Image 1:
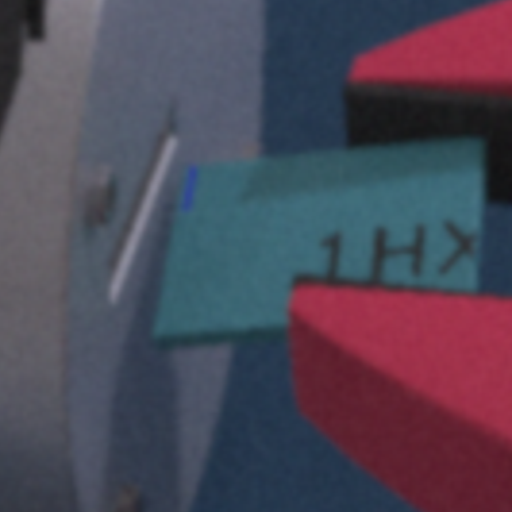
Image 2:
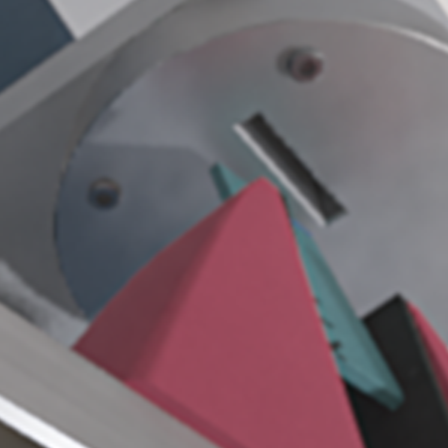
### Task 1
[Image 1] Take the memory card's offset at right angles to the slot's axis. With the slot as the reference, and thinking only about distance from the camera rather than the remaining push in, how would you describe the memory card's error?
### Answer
Further from the camera than the target
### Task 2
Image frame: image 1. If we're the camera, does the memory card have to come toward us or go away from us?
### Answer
toward us
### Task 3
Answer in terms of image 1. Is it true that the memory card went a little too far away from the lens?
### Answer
Yes
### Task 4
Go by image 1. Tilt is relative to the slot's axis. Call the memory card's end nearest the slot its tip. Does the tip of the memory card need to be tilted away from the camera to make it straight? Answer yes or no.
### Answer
no
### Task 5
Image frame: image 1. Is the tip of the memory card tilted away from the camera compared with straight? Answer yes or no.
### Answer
yes
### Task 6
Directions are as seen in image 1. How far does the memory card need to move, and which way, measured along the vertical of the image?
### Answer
5.5 mm toward the top
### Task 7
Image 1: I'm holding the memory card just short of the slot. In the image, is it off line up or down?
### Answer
down
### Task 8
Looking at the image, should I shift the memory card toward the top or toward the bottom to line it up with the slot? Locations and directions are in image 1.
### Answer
Shift it toward the top of the image.
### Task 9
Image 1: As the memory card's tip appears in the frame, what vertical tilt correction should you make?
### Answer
Tip tilted up
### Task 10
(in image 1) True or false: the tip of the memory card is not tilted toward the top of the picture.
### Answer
True
